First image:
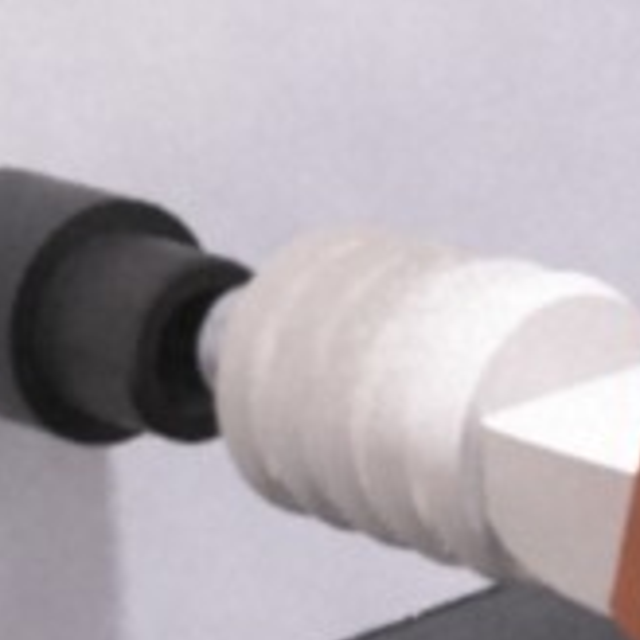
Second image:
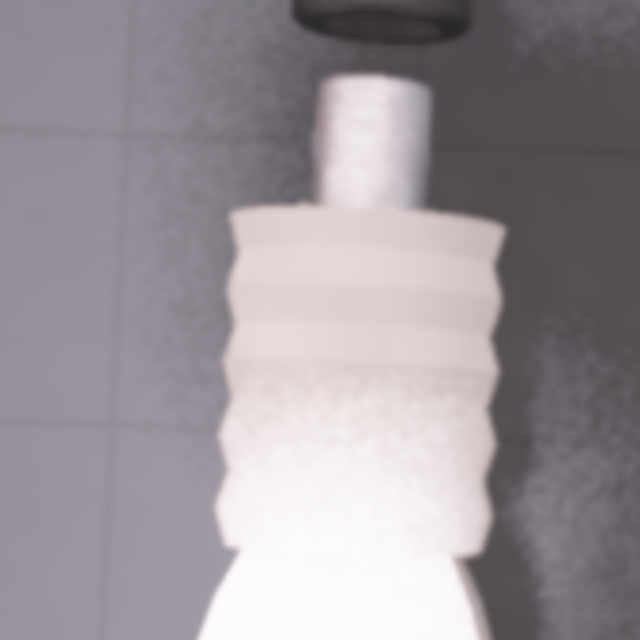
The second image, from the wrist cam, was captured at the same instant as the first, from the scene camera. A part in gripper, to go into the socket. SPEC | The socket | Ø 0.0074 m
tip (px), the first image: x=245, y=343
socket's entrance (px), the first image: x=207, y=351
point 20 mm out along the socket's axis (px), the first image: x=423, y=417
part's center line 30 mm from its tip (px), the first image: x=591, y=443
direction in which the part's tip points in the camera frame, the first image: [-0.65, -0.08, 0.76]
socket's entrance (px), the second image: x=381, y=28
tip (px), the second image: x=374, y=87
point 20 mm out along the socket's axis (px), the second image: x=366, y=348
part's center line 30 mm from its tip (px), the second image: x=352, y=574
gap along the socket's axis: 3.9 mm
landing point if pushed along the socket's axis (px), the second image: x=377, y=24
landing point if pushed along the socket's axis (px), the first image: x=205, y=331
